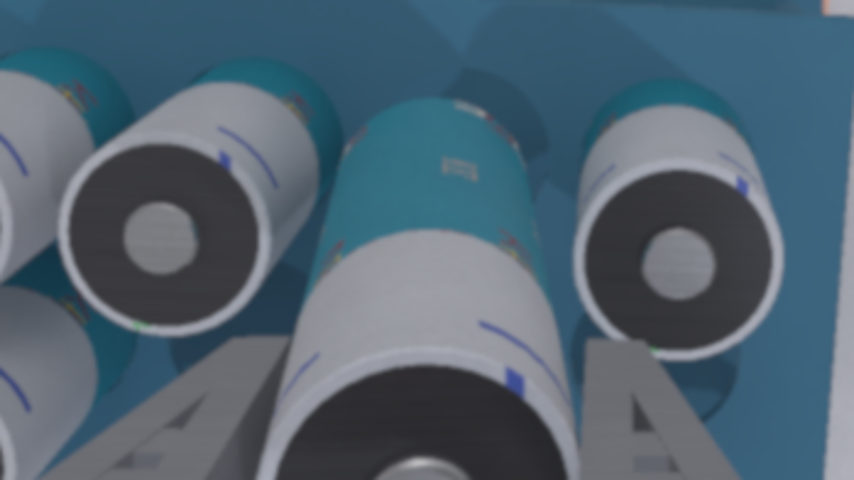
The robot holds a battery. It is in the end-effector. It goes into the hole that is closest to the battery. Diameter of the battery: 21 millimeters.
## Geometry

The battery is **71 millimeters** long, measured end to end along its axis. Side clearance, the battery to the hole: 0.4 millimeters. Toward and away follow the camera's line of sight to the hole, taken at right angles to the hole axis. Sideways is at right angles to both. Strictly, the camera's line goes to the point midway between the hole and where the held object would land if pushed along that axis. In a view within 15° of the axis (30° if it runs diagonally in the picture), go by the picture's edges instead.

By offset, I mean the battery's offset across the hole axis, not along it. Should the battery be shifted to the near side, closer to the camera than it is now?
No

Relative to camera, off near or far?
Near

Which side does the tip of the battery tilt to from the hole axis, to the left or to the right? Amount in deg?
left, 6.3 degrees

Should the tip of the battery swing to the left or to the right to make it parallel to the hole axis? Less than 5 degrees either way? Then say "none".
right
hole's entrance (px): (461, 153)
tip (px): (432, 189)
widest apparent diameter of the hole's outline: 175 px
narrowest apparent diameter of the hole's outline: 168 px
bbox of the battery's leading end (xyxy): [336, 97, 526, 280]
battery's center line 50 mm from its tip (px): (426, 376)
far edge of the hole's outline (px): (428, 230)
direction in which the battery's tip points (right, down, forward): [-0.12, -0.17, 0.98]
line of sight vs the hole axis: 15.8 degrees
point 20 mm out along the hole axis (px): (442, 199)
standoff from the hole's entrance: 20 mm
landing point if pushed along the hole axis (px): (453, 144)
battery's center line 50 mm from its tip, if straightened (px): (350, 371)
